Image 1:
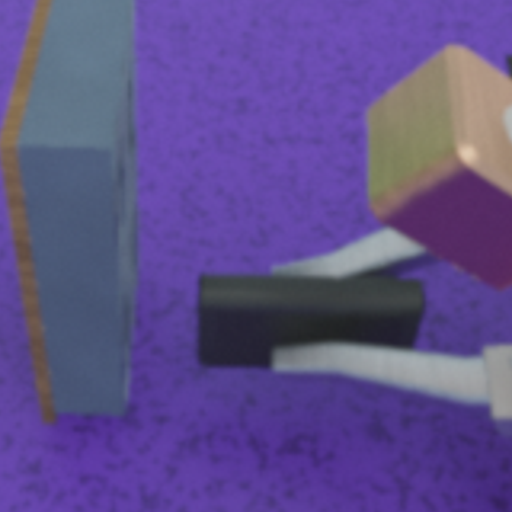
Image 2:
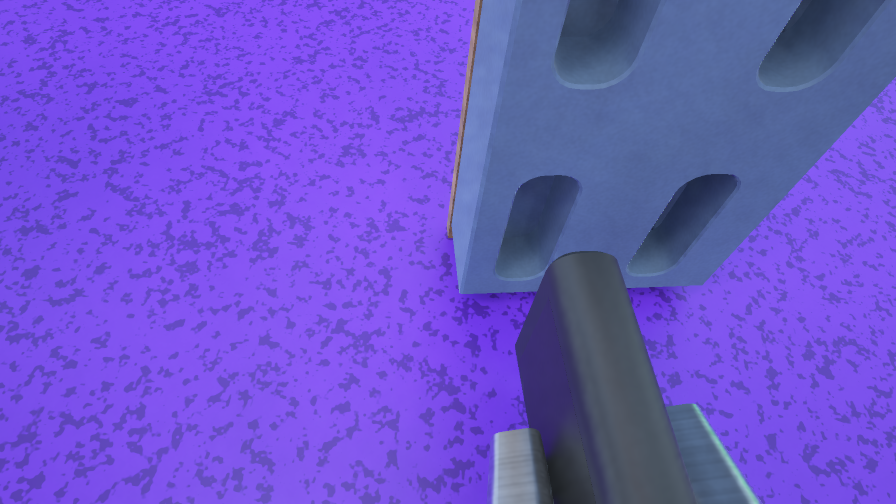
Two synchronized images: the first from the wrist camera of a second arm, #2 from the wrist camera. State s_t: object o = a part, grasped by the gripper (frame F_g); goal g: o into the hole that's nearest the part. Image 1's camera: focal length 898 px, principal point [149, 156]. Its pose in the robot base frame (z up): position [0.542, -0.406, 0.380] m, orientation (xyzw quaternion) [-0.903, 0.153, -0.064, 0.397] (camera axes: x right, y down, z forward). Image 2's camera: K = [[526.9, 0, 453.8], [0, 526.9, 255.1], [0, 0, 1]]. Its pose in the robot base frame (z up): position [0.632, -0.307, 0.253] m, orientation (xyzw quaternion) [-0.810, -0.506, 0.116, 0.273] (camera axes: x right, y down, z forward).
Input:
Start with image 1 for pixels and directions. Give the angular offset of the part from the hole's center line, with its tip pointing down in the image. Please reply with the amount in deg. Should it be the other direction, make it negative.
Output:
1

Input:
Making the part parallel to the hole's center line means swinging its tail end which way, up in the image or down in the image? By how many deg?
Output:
1 deg down

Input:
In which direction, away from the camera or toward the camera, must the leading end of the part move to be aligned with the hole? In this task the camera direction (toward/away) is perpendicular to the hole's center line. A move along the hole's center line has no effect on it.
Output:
Away

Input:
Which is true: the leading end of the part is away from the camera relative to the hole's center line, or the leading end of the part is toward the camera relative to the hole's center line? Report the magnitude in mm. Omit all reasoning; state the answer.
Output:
6 mm toward

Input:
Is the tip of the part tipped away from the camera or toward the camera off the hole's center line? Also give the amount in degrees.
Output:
1 deg away

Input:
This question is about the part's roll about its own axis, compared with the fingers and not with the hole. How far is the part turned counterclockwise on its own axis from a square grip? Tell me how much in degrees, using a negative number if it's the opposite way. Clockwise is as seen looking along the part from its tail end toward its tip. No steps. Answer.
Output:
-17

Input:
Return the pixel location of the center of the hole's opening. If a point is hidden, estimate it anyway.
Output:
[127, 331]

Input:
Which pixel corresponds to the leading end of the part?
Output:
[197, 320]

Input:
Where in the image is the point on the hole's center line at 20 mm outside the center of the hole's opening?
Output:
[196, 334]

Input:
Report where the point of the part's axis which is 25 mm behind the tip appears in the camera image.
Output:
[286, 323]

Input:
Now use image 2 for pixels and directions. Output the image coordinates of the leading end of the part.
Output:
[559, 305]

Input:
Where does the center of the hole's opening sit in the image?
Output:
[533, 235]

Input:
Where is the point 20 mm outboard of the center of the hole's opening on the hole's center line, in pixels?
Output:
[552, 322]

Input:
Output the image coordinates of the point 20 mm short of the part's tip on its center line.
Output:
[586, 419]

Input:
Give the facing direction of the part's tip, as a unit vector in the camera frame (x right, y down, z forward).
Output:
[-0.09, -0.82, 0.57]

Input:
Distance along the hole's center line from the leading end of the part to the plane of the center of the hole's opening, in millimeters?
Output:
20 mm

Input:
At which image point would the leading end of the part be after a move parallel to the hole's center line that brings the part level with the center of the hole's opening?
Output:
[538, 214]

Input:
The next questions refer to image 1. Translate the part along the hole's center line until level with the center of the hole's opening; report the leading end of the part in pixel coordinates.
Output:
[126, 318]
